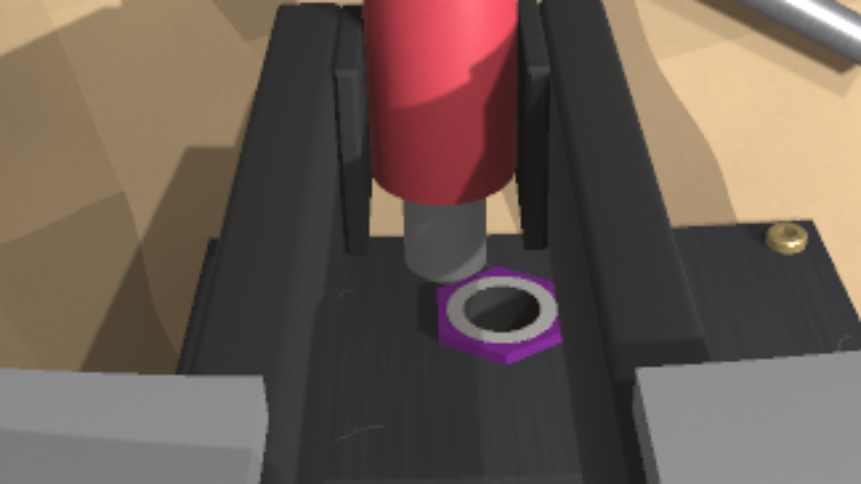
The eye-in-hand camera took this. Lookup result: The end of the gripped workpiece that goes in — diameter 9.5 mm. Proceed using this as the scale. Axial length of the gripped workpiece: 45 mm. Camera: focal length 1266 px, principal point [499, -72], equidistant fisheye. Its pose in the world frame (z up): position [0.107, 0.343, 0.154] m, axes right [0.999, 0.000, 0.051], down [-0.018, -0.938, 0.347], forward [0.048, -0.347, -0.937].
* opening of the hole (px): [501, 308]
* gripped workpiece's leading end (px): [446, 266]
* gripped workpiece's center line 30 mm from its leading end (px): [440, 37]
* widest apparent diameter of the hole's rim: 78 px
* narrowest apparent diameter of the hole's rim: 47 px
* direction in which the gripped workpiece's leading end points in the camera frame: [0.00, 0.94, 0.35]
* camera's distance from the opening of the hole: 16.7 cm
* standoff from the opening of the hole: 14 mm
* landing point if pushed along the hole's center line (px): [448, 358]

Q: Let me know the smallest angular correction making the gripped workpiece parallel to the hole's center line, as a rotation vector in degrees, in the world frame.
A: [0, 0, 0]

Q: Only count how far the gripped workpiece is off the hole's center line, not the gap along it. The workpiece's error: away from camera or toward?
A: Toward the camera.

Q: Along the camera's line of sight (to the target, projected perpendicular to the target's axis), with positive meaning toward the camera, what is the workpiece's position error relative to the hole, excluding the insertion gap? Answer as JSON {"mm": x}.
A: {"mm": 10}

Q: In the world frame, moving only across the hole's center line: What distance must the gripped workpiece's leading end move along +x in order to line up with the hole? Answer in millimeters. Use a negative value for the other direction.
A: 7

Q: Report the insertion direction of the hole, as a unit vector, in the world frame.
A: [0.00, -1.00, 0.00]

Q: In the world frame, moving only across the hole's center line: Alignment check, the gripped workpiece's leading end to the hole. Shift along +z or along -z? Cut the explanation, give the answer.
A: -z

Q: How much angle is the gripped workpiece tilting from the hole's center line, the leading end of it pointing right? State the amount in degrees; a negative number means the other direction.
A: 0
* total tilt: 0°
